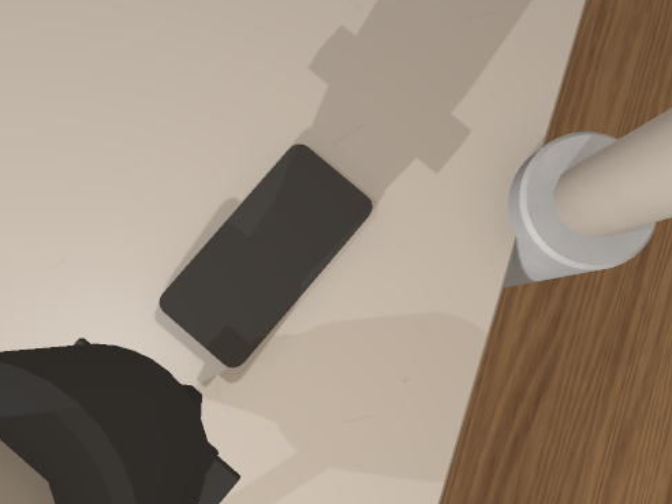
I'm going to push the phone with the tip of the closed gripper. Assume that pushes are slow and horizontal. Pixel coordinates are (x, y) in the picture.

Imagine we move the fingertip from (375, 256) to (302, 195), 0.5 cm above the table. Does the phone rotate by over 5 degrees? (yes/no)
yes
